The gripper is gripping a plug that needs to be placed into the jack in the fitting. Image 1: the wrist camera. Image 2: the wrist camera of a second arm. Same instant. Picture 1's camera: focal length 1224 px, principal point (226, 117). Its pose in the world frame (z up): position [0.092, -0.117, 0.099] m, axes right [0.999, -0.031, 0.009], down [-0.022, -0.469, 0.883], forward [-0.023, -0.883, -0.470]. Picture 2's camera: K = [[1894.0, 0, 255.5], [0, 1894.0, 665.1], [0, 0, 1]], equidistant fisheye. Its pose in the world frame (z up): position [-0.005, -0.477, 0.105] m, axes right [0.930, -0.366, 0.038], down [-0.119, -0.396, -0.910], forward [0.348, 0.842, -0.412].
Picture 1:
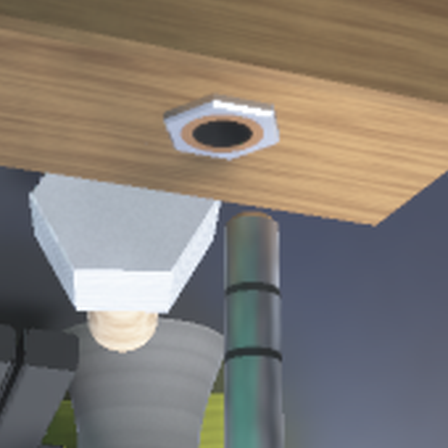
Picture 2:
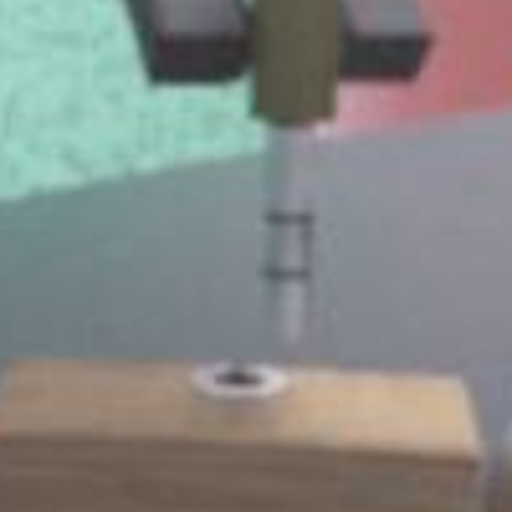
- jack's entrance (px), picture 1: (222, 133)
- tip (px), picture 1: (251, 219)
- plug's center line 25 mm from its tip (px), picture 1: (253, 431)
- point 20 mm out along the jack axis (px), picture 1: (223, 298)
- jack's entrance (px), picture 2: (240, 379)
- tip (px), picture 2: (283, 338)
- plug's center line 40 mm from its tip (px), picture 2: (294, 42)
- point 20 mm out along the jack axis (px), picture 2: (245, 237)
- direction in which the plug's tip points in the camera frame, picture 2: [-0.03, 0.91, 0.42]
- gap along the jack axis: 0.8 cm
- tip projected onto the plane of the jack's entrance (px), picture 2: (281, 392)
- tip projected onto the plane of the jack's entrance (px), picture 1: (250, 161)

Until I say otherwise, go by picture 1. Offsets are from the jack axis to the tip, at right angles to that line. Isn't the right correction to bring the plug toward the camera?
Yes

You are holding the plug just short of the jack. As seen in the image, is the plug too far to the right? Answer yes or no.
Yes
